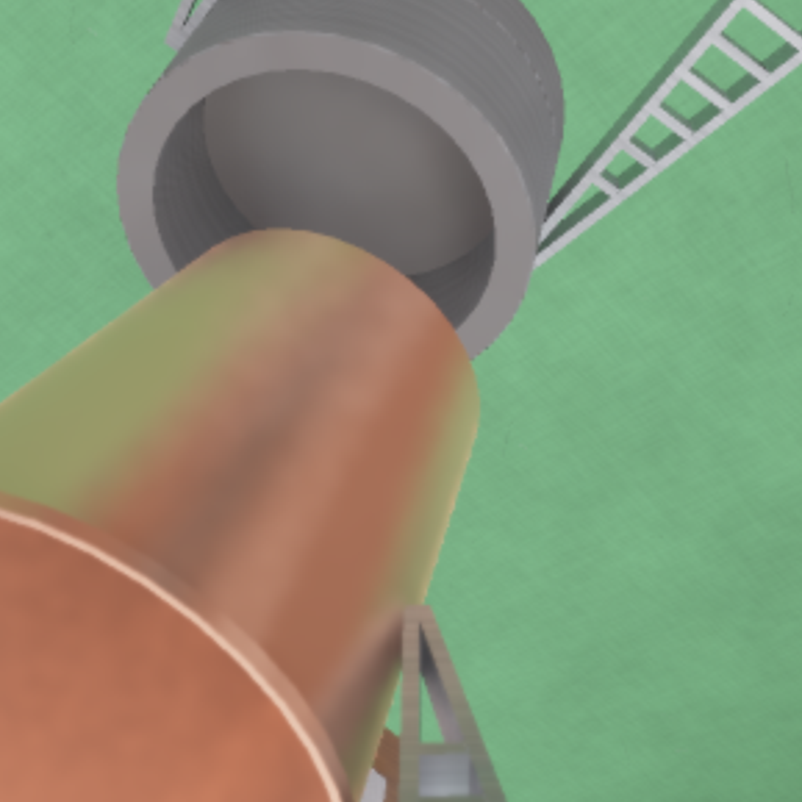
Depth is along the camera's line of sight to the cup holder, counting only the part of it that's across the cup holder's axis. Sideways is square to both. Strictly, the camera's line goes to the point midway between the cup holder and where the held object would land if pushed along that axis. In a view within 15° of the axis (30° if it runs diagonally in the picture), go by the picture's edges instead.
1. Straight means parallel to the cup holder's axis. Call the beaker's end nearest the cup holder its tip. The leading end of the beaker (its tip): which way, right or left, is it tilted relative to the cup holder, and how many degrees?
Right, 10.2°
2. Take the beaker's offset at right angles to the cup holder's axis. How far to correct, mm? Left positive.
8.5 mm
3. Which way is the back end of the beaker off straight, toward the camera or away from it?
Away from the camera, by 4.8°.
